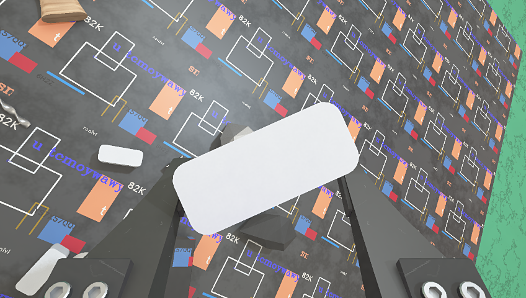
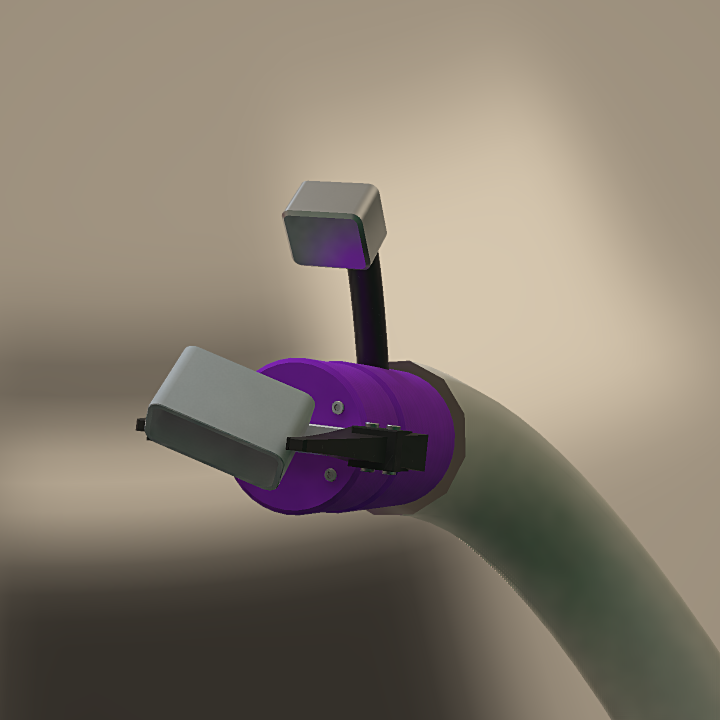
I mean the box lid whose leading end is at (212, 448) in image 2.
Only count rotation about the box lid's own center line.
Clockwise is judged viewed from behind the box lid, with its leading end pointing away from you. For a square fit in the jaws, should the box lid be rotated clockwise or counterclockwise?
Clockwise
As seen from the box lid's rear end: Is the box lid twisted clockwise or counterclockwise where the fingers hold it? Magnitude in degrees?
24 degrees counterclockwise
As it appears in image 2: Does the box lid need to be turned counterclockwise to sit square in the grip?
Yes
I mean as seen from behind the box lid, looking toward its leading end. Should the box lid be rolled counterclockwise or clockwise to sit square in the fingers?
Clockwise
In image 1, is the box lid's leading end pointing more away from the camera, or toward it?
Away
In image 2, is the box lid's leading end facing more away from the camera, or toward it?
Toward
